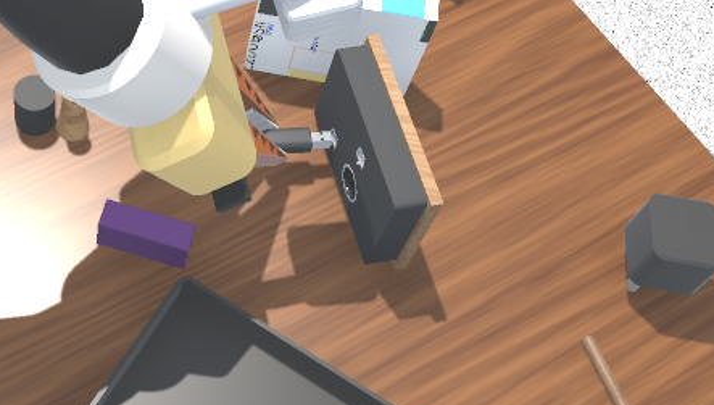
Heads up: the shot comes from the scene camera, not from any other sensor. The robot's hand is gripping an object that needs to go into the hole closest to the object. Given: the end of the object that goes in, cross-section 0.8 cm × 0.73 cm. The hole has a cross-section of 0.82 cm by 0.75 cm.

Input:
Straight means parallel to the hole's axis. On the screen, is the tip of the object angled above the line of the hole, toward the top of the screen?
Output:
No

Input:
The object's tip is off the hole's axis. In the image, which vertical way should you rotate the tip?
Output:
Up
